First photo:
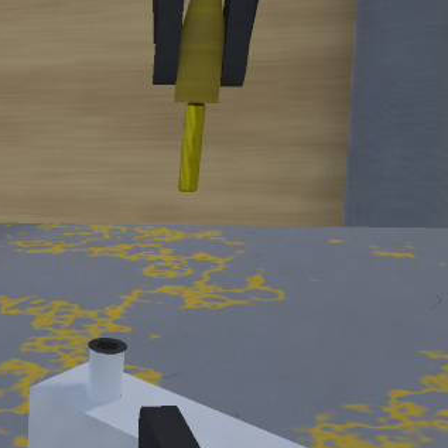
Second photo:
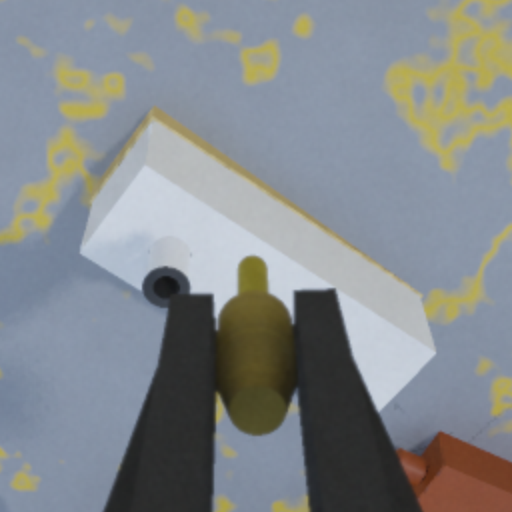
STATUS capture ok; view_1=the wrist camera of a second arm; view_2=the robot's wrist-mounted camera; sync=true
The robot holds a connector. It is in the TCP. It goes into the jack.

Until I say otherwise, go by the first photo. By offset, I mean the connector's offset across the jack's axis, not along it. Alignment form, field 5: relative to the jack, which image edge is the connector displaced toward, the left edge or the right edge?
Right edge
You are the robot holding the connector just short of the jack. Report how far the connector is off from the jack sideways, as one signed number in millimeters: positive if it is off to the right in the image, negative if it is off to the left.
+13.5 mm
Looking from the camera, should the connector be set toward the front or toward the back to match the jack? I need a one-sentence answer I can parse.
It should be set toward the front.
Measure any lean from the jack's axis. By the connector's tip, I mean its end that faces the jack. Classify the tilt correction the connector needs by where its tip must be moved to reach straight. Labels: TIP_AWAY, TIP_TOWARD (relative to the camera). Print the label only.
TIP_AWAY
